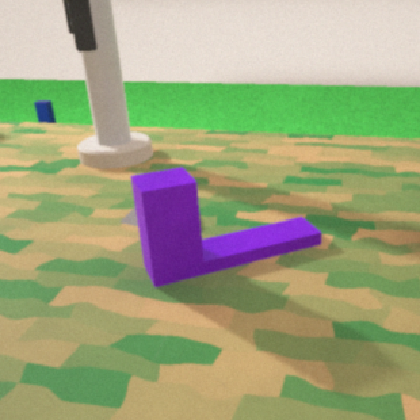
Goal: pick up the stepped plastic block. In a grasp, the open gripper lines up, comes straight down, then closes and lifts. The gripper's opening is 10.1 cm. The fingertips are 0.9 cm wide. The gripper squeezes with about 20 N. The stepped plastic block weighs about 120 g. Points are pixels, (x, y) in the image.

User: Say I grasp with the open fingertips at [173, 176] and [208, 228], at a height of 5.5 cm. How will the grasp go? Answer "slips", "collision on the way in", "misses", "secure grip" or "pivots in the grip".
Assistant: secure grip
